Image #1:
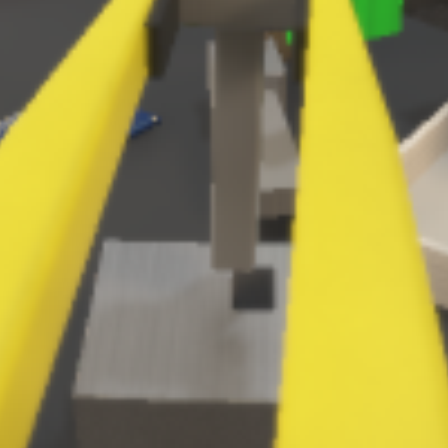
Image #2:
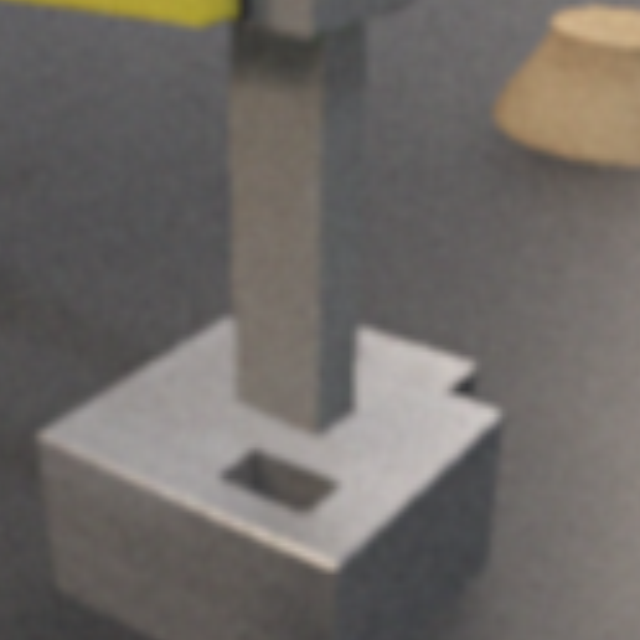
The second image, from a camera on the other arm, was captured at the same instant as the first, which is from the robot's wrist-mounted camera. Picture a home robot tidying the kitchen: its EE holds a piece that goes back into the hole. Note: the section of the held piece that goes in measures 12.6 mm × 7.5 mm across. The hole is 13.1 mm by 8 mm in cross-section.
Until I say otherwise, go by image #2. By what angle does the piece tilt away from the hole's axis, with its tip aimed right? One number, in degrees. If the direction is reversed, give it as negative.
0
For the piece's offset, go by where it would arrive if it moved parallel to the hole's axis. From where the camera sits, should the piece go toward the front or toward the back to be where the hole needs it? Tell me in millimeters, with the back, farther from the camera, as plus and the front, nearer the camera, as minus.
-2.9 mm
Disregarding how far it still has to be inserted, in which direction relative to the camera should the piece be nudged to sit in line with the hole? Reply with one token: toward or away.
toward
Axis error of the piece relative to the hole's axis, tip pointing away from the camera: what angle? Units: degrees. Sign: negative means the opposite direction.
1
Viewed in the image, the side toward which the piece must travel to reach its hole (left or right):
Left
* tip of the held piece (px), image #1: (234, 250)
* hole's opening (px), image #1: (253, 288)
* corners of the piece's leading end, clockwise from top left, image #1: (217, 229), (258, 232), (253, 272), (209, 269)
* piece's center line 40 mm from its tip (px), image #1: (240, 48)
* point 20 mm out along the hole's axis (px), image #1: (254, 197)
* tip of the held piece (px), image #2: (295, 405)
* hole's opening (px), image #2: (279, 480)
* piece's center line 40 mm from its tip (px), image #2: (296, 74)
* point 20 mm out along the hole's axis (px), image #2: (278, 330)
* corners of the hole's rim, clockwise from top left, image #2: (213, 477), (255, 447), (345, 483), (305, 516)
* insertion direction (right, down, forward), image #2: [-0.03, 0.90, 0.44]
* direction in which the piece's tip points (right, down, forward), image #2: [-0.03, 0.89, 0.46]
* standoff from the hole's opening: 8.6 mm
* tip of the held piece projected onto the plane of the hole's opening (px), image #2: (295, 467)
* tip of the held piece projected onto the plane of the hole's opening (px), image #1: (234, 288)
